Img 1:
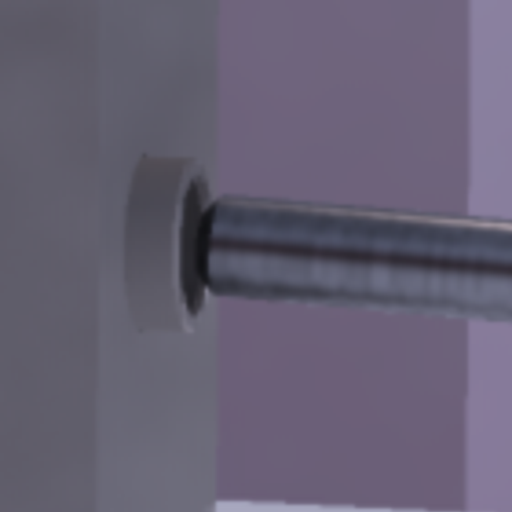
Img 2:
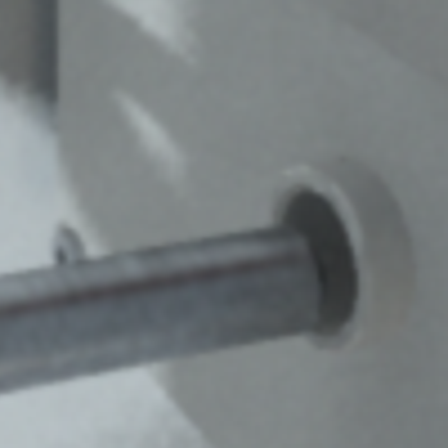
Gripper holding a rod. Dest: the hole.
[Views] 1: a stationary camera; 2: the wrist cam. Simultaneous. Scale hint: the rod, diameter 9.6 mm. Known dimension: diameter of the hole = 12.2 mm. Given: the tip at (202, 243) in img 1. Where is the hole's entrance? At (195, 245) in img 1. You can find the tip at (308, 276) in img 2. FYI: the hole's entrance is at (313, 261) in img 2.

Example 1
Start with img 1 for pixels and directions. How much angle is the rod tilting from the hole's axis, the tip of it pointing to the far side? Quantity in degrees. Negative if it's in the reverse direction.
0
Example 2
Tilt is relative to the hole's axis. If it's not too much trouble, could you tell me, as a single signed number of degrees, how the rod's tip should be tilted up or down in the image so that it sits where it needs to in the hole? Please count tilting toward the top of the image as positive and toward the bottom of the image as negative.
-4°
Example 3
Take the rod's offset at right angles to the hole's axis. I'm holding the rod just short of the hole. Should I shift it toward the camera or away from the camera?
I should shift it toward the camera.
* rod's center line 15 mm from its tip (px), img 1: (360, 257)
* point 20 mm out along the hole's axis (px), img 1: (408, 250)
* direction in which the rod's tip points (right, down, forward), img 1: [-0.97, -0.09, 0.23]
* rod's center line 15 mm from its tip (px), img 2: (154, 305)
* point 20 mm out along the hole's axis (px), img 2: (111, 307)
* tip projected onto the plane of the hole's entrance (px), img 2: (311, 275)
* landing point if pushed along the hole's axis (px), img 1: (198, 243)
